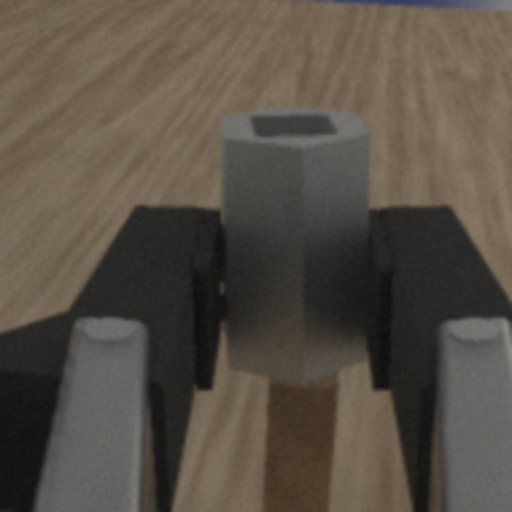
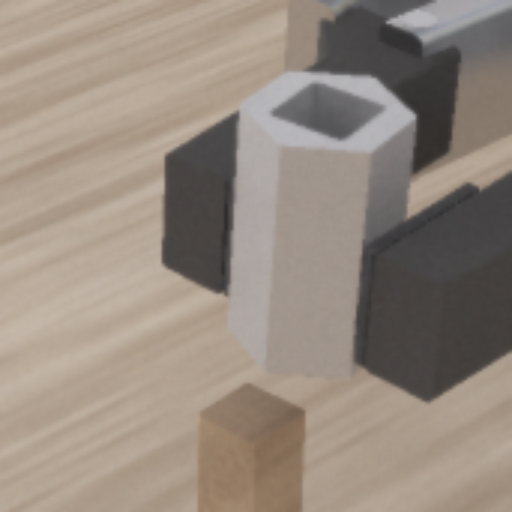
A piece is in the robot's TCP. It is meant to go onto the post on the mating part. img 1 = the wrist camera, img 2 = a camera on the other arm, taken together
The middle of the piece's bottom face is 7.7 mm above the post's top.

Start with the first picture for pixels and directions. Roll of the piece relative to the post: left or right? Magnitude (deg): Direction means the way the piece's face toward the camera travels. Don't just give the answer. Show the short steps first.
Across its leading end, its midline runs from (226, 352) to (358, 345)
Matched to the post, that would run from (226, 348) to (359, 348)
So it's rolled about 7° right
Answer: right, 7°
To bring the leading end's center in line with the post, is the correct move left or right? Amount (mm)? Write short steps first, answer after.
Leading end at (293, 349), post at (303, 370)
Gap along the axis ≈ 7.7 mm
Pushed straight on, it lands at (290, 399)
Its miss has a component of 11.6 px left
Scale that way ≈ 7.45 px/mm
Offset = 11.6 / 7.45 = 1.6 mm
Answer: right, 1.6 mm
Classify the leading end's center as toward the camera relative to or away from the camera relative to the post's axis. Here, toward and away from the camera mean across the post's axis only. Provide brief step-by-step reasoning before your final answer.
The first picture: leading end at (293, 349), post at (303, 370)
The second picture: leading end at (310, 336), post at (252, 413)
Let g be the gap along the axis, d the offset away from the first picture's camera, and s the offset to the right in the first picture
s ≈ -1.6 mm
In the first picture it looks 2.7 mm out along the axis: 0.87 g + 0.49 d = 2.7
In the second picture it looks 9.3 mm out along the axis: 0.83 g - 0.42 d + 0.37 s = 9.3
Solving: g = 7.7 mm, d = -8.2 mm
Answer: toward
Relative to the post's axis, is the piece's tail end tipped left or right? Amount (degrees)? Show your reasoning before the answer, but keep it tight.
Leading end at (293, 349)
30 mm back along its center line: (293, 130)
If it were straight, that would be at (305, 131)
The difference has a component of 12.3 px left
At about 8.27 px/mm, that's 12.3 / 8.27 = 1.5 mm
Its tail end leans asin(1.5 / 30) = 3° that way, so its leading end points right
Answer: left, 3°
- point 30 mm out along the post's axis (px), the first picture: (315, 170)
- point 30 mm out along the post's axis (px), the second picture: (258, 191)
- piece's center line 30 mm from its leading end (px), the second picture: (327, 115)
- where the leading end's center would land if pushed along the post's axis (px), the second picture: (307, 390)
